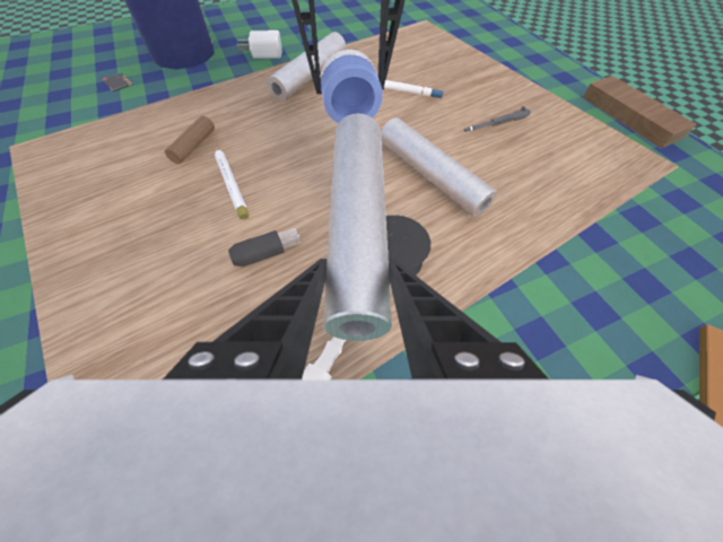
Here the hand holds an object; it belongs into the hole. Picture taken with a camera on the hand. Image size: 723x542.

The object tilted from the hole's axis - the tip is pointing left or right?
right

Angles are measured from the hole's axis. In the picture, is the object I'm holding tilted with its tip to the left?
No

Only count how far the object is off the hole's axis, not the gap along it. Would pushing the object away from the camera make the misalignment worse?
Yes

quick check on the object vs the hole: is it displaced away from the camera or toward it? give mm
away from the camera, 4.4 mm

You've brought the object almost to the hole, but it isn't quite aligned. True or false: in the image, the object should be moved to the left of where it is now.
False

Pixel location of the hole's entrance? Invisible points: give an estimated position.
[353, 99]

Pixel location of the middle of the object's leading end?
[358, 135]

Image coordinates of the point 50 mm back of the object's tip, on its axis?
[357, 195]

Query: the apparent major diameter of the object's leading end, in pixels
46 px

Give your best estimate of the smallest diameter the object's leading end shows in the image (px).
40 px

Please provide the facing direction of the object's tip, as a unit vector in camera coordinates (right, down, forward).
[0.00, -0.83, 0.55]

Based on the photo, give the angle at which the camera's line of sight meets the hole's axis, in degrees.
30.5°

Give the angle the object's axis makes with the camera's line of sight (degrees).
34.6°

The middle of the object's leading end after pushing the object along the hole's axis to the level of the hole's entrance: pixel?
[351, 107]

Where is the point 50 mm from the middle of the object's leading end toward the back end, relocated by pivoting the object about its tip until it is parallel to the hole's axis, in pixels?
[373, 194]
